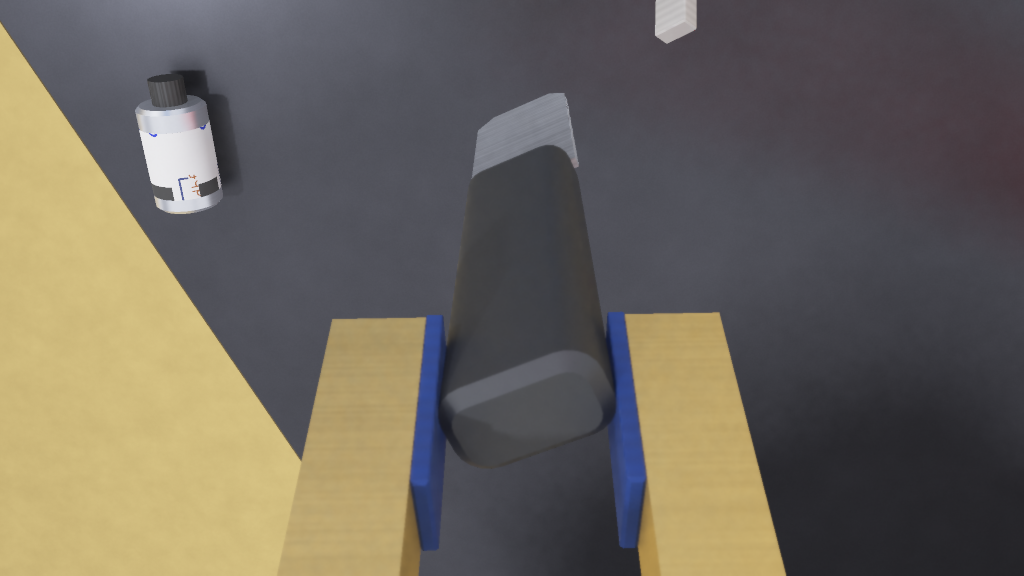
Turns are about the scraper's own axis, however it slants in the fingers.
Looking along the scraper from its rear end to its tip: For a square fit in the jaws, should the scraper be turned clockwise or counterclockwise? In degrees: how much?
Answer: clockwise, 23 degrees
